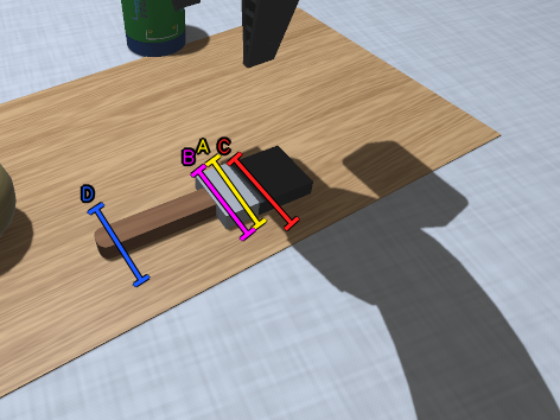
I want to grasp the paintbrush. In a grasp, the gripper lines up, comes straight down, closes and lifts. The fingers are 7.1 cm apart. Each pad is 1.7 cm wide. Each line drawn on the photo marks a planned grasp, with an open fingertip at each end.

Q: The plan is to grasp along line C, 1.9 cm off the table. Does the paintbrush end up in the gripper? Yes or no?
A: No
